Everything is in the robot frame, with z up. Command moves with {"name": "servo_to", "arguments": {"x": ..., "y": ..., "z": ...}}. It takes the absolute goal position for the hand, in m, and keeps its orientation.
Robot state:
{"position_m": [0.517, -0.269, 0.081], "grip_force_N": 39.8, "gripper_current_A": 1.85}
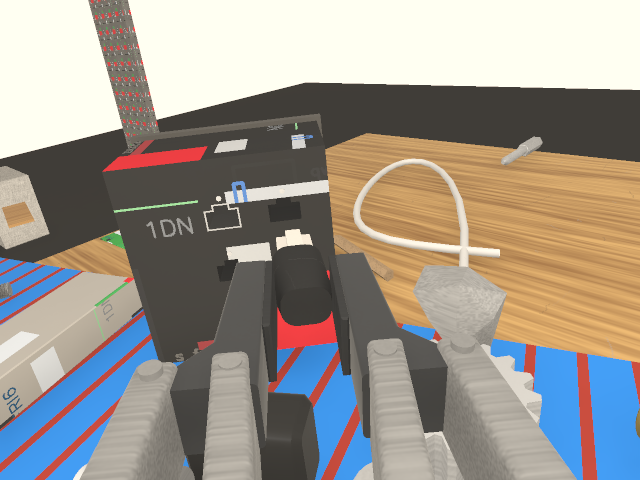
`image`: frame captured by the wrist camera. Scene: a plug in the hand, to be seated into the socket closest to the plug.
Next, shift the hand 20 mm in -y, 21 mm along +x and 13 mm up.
{"name": "servo_to", "arguments": {"x": 0.538, "y": -0.289, "z": 0.094}}
